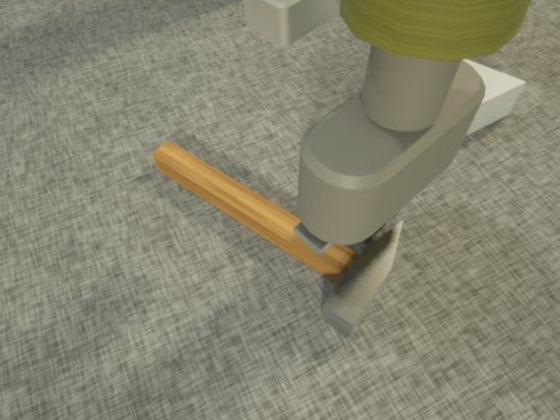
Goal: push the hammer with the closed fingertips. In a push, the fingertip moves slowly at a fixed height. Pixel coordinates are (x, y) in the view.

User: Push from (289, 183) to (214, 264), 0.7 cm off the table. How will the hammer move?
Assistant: It slides, and turns counterclockwise by about 45° (seen from above).
